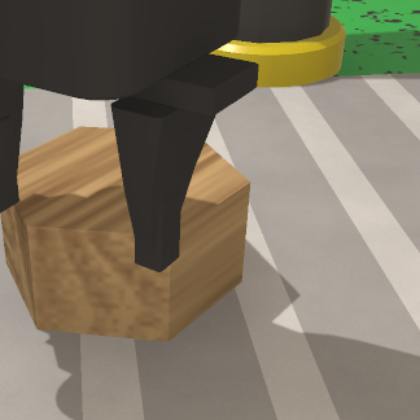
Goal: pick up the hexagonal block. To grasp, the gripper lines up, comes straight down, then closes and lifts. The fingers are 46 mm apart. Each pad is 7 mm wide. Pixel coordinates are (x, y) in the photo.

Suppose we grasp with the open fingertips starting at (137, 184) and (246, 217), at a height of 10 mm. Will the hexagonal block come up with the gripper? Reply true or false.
false
